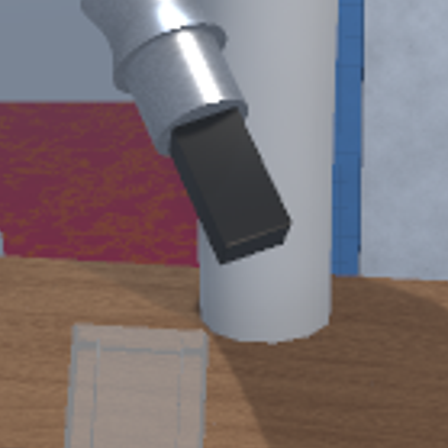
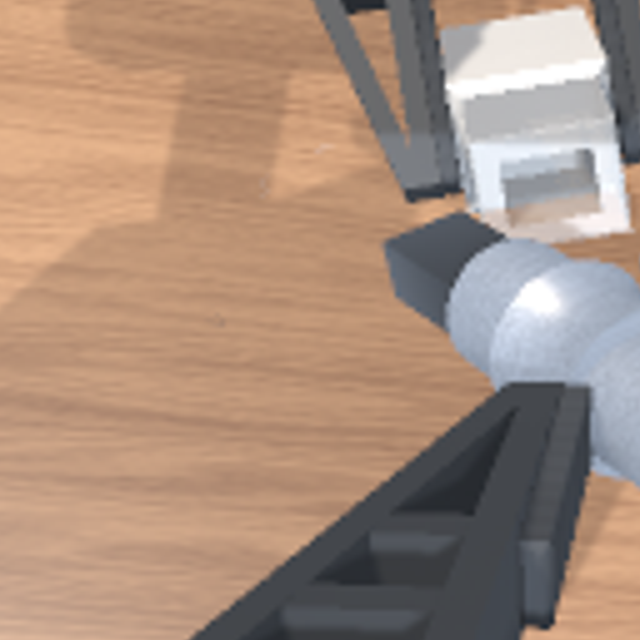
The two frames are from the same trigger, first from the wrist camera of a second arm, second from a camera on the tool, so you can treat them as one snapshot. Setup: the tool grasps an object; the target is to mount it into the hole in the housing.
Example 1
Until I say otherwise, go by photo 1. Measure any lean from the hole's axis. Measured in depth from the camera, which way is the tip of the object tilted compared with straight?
Toward the camera
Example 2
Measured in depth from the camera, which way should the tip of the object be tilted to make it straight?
Away from the camera
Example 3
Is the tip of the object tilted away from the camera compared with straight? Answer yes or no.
no
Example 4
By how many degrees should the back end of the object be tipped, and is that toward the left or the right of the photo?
25°, toward the right.
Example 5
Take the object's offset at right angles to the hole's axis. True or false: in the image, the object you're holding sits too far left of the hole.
False
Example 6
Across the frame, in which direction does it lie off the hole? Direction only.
right
